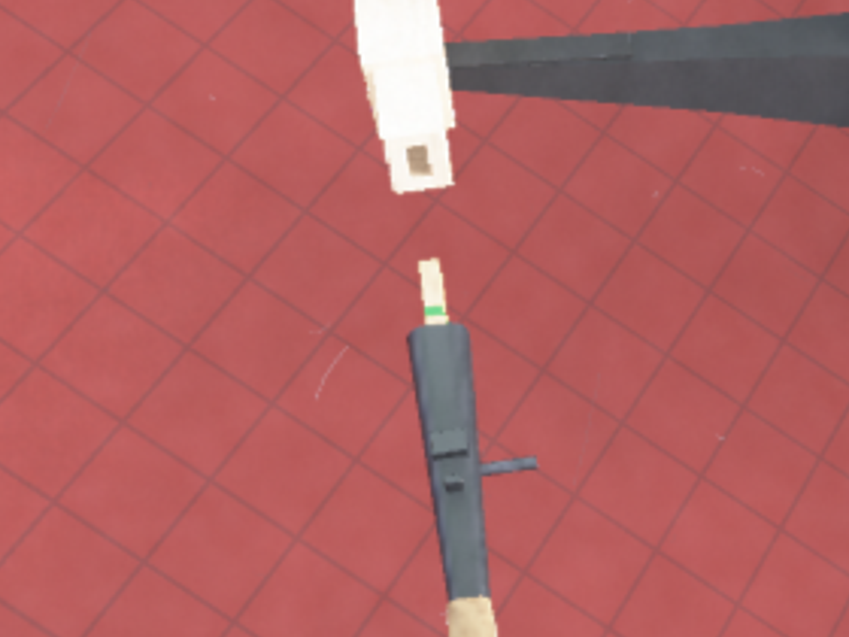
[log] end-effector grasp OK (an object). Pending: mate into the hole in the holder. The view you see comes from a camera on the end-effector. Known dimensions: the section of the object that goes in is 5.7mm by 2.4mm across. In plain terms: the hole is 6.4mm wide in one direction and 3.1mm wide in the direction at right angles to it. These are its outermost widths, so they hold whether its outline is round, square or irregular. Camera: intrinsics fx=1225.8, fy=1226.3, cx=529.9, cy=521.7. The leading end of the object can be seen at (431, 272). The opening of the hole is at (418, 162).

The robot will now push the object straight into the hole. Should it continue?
Yes. It's lined up and straight, so slide it straight in.
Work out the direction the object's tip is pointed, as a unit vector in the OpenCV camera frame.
[-0.13, -0.90, 0.42]
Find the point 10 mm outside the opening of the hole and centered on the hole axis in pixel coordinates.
(425, 220)
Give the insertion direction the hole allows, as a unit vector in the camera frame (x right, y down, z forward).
[-0.14, -0.90, 0.42]
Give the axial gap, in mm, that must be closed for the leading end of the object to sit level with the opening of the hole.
18.7 mm
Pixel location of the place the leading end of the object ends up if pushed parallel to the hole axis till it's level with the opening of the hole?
(417, 163)
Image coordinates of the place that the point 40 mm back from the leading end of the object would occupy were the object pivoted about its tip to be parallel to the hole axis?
(465, 546)
